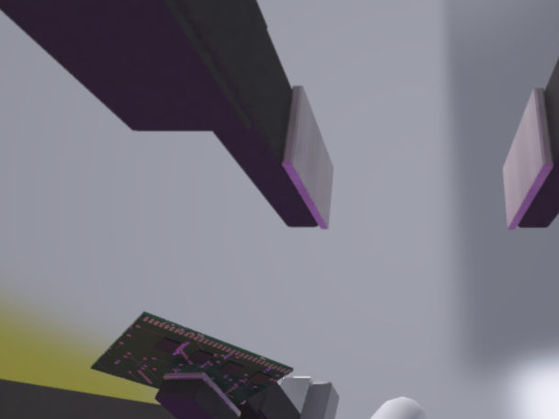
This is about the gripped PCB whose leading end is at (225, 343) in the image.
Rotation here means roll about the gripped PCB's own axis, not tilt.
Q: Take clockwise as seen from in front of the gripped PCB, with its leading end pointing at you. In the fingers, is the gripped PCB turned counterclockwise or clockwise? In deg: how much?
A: counterclockwise, 5.4°

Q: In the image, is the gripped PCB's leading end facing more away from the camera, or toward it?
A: toward

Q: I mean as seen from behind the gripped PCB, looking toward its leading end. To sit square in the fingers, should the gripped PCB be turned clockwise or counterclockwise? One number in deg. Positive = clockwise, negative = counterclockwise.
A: -5.4

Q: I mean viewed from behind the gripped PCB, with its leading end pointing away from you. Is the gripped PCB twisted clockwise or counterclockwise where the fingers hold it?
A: clockwise

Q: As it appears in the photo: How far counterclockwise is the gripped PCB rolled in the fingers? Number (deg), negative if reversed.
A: 5.4
